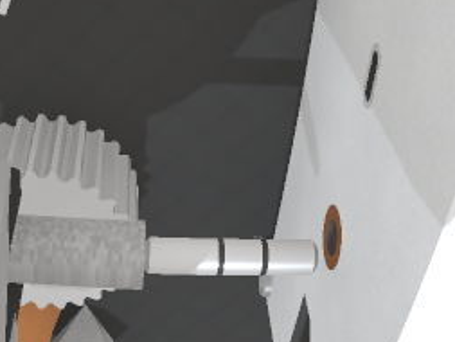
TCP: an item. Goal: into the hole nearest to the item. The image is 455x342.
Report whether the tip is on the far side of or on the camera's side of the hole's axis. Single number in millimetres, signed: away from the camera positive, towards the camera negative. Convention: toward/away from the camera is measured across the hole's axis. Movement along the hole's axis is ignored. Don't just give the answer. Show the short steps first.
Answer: Tip at (315,257), hole at (332,237)
Gap along the axis ≈ 3.4 mm
Pushed straight in, it lands at (333,257)
Its miss has a component of 2.1 px towards the camera
Scale that way ≈ 1.59 px/mm
Offset = 2.1 / 1.59 = 1.3 mm
So: -1.3
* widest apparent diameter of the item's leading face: 25 px
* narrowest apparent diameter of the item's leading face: 7 px
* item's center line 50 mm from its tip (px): (26,249)
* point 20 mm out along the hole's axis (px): (221,237)
